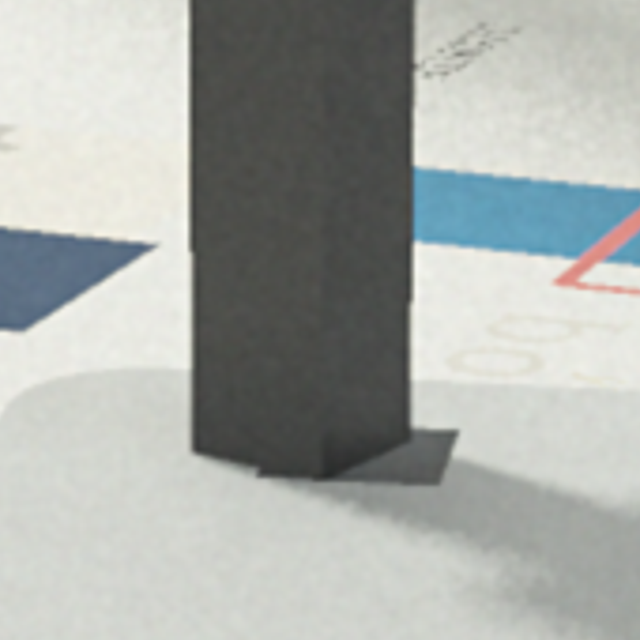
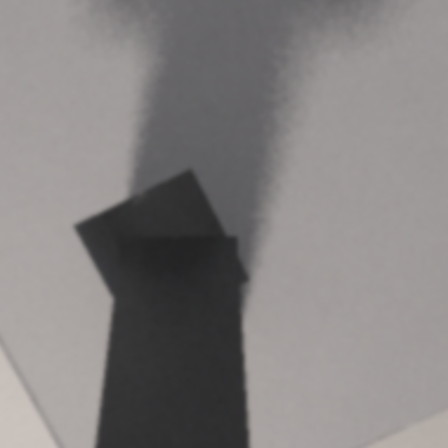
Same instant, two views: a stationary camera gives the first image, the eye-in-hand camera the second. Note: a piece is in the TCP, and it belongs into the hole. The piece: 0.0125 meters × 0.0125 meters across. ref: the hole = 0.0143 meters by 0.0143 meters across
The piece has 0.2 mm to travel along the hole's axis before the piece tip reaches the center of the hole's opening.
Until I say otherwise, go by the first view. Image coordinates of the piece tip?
(301, 447)
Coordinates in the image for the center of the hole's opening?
(360, 453)
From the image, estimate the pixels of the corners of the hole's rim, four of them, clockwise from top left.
(284, 421), (461, 429), (439, 486), (255, 477)
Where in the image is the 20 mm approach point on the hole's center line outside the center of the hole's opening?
(361, 207)
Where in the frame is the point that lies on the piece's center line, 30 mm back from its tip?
(302, 76)
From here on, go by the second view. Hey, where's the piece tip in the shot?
(179, 291)
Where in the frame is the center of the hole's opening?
(162, 253)
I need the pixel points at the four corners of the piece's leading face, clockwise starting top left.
(120, 236), (237, 235), (237, 344), (122, 345)
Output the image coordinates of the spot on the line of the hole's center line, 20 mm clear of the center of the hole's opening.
(158, 322)
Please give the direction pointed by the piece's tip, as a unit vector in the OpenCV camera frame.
[-0.02, -0.25, 0.97]
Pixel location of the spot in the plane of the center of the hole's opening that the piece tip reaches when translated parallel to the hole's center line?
(179, 290)
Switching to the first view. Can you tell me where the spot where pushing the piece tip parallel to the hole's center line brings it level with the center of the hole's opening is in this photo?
(301, 449)
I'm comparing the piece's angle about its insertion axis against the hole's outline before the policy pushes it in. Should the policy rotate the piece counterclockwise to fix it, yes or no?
Yes.
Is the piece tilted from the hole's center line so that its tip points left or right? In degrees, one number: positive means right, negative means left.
0
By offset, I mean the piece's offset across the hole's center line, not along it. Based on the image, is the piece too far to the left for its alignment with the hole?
Yes
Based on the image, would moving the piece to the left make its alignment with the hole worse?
Yes
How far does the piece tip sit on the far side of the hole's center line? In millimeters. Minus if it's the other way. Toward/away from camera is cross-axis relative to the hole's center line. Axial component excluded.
0.9
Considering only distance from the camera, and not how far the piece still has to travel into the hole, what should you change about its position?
Move it closer to the camera
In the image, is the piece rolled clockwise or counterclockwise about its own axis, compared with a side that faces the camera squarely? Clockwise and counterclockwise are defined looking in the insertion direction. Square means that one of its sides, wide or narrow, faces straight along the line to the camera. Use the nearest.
clockwise
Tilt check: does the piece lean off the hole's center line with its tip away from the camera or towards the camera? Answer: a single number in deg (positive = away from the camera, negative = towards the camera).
0
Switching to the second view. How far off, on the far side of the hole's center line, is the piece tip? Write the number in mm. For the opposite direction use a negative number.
4.2
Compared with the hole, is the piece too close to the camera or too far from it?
Too far
